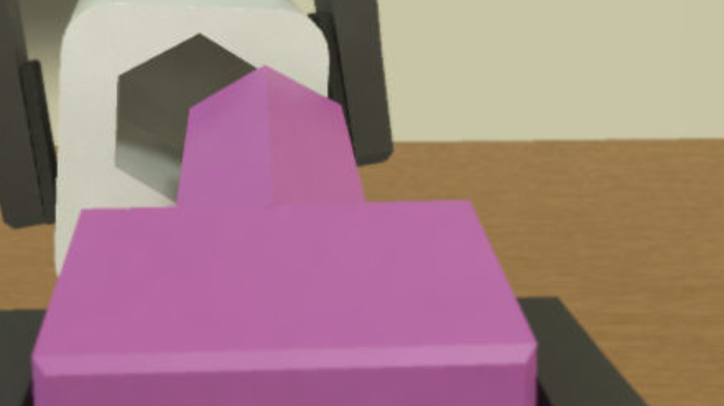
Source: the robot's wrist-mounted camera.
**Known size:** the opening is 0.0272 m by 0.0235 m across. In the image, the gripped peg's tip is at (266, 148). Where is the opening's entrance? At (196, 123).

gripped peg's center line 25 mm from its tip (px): (269, 207)
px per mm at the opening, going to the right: 6.8
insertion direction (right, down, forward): [-0.11, -0.11, 0.99]
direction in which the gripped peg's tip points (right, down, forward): [-0.03, -0.20, 0.98]
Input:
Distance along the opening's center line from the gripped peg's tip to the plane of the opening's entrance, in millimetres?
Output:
Hard to tell from nearly end-on: probably 0 to 12 mm. A look from the side would help.
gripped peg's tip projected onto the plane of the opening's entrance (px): (265, 146)
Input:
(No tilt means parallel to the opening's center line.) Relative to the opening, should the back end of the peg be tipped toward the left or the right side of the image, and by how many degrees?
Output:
Toward the right side, 4 degrees
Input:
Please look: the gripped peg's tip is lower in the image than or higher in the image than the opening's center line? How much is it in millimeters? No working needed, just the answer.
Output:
4 mm lower
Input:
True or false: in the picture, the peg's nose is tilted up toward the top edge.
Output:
True
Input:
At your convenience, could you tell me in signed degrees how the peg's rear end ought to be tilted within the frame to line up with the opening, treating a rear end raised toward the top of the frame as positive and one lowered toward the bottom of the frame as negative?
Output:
+5°
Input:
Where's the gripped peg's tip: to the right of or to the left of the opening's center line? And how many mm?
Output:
10 mm right
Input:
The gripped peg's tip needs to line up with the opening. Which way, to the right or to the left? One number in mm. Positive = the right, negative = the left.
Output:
-10
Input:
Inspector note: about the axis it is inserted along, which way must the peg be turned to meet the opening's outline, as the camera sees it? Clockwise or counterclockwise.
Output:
clockwise
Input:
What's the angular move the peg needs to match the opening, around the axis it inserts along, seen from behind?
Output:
4 degrees clockwise
